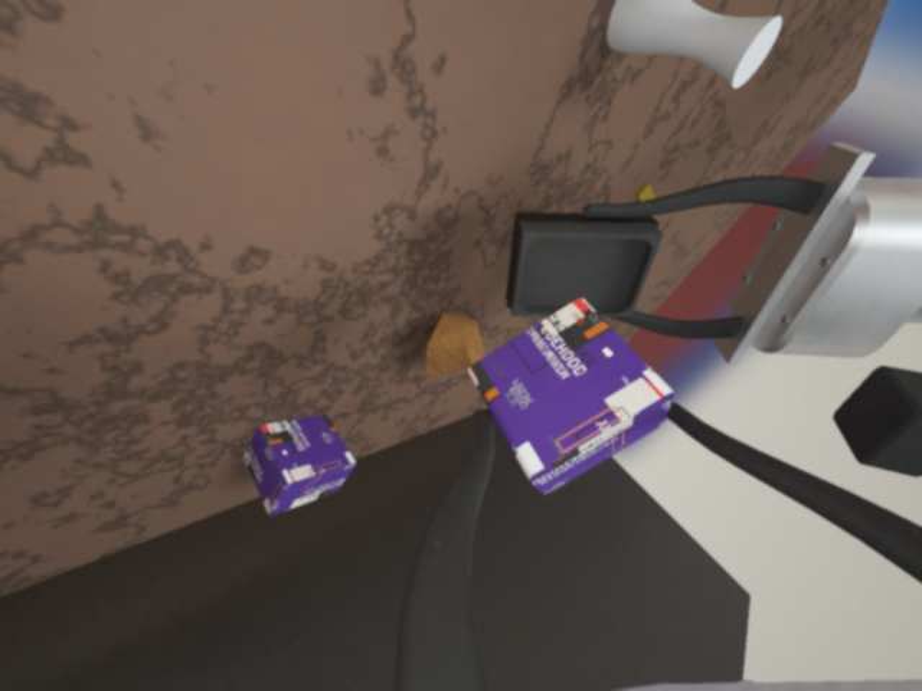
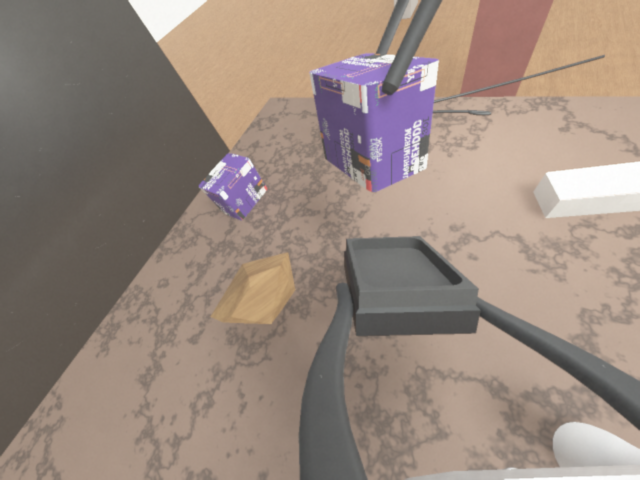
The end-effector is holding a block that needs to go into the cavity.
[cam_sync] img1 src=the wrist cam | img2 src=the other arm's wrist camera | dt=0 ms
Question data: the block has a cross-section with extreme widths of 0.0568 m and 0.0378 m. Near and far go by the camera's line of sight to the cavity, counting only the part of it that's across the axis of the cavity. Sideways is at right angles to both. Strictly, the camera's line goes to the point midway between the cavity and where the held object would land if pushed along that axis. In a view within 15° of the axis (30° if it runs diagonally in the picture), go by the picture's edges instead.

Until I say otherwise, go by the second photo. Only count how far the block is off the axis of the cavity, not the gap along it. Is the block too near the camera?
No

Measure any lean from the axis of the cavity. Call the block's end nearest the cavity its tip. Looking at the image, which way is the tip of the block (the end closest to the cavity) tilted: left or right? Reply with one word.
right

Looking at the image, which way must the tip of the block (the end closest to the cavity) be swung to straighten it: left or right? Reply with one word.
left

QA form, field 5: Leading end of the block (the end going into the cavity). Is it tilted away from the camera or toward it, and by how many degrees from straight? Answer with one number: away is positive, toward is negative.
25°

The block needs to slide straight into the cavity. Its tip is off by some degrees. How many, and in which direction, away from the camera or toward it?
25 degrees, away from the camera.

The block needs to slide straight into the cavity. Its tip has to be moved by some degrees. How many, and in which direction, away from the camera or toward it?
25 degrees, toward the camera.

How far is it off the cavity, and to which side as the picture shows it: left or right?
17 mm to the left

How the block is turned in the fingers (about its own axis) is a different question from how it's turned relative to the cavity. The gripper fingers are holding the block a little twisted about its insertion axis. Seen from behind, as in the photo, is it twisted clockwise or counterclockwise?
Counterclockwise

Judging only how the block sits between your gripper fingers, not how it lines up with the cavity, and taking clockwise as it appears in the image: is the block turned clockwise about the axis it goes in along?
No

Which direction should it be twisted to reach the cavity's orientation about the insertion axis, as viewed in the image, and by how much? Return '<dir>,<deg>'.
clockwise,25

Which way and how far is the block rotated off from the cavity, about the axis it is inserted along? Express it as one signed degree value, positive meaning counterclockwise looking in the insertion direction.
+25°

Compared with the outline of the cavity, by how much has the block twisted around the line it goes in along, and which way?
Anticlockwise, 25°.
